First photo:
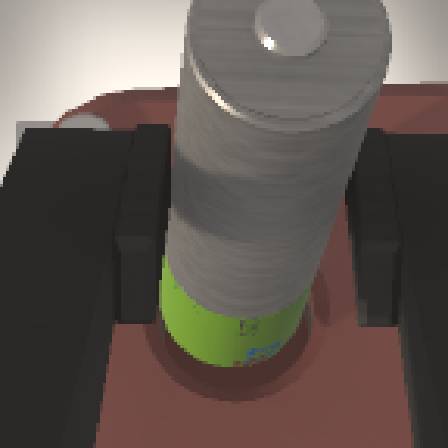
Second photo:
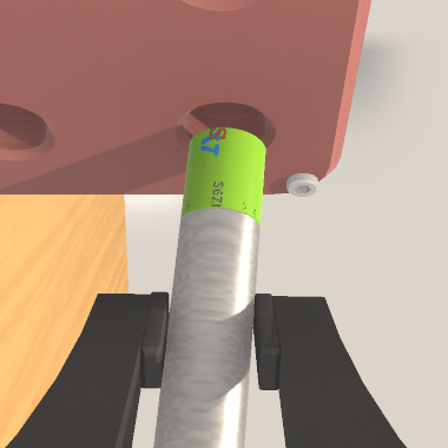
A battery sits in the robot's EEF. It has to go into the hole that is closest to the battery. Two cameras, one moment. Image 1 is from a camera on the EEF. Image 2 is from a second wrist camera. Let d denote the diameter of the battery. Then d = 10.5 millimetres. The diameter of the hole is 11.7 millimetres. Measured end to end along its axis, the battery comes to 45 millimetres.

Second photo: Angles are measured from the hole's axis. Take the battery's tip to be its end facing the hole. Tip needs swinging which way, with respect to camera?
Away from the camera.
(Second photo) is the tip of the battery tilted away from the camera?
no
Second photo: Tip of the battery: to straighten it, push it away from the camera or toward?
Away
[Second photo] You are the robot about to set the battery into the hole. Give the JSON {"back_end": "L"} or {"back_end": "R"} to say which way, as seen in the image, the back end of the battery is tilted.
{"back_end": "L"}
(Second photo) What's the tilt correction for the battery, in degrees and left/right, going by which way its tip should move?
4° left
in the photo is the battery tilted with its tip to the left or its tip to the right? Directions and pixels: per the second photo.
right
